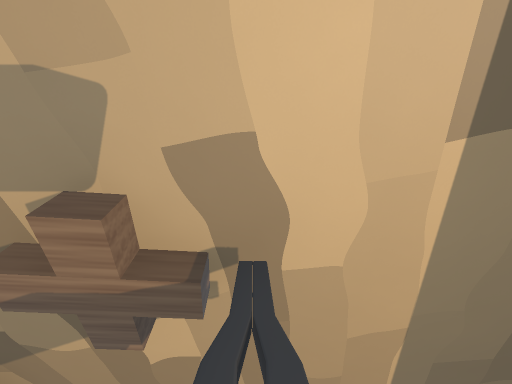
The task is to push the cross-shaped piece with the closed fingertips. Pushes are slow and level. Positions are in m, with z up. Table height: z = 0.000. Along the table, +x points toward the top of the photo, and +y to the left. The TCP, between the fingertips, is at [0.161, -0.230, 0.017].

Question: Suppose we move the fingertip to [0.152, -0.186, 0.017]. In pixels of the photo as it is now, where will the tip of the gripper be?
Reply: [166, 281]

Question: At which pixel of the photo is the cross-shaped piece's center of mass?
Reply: [108, 280]

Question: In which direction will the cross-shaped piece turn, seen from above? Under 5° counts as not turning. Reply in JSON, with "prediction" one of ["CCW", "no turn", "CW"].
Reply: {"prediction": "no turn"}

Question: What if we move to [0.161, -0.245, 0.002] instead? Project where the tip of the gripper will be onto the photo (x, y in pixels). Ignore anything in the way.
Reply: [279, 249]

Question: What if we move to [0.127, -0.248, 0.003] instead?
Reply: [281, 291]

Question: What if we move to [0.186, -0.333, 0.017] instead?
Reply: [483, 230]

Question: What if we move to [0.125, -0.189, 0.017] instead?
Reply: [181, 314]
